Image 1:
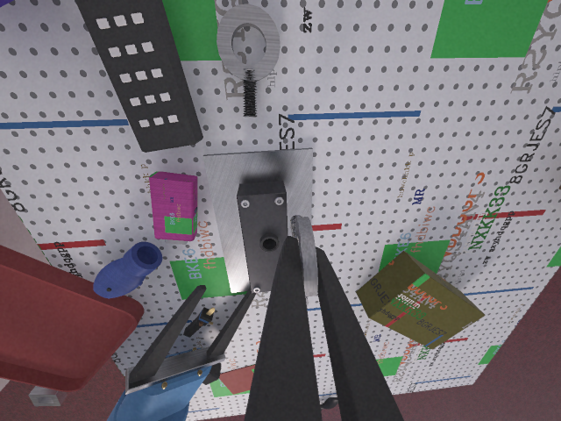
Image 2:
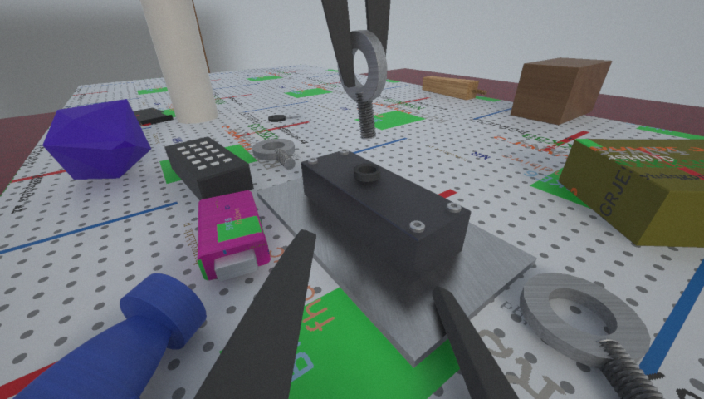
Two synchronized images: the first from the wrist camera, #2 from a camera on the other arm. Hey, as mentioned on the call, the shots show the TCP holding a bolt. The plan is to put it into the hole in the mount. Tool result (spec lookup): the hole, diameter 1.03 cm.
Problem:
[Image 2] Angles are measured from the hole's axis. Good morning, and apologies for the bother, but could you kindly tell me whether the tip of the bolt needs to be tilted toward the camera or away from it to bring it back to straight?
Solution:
Away
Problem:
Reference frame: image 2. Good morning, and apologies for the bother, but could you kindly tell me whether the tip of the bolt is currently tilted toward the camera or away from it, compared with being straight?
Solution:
Toward
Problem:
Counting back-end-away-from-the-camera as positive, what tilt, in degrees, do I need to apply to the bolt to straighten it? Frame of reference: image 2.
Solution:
-4 degrees
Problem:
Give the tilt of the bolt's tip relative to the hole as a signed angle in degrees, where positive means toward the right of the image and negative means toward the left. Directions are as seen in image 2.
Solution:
+8°
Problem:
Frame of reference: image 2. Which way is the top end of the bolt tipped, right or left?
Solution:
It's tipped left.
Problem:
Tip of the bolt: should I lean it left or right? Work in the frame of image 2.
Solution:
Left.
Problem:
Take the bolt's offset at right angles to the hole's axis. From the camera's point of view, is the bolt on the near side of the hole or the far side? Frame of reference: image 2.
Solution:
The far side.
